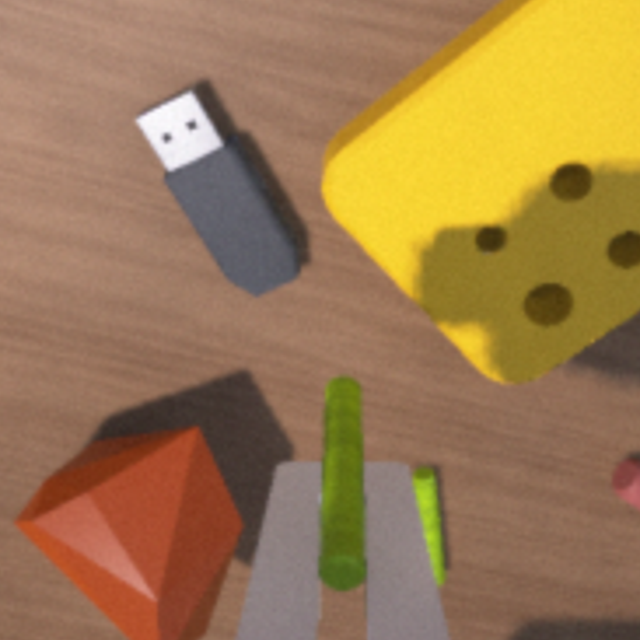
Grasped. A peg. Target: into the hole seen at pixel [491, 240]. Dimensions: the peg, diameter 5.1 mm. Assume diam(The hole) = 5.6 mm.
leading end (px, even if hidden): (343, 389)
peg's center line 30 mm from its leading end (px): (342, 570)
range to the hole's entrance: 15.9 cm
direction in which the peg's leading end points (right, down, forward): [0.00, -0.35, 0.94]
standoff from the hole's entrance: 4.06 cm
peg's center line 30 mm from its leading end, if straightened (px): (343, 569)
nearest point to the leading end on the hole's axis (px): (539, 379)
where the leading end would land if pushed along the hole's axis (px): (343, 248)

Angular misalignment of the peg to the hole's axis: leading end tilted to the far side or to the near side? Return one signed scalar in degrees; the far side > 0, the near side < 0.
0
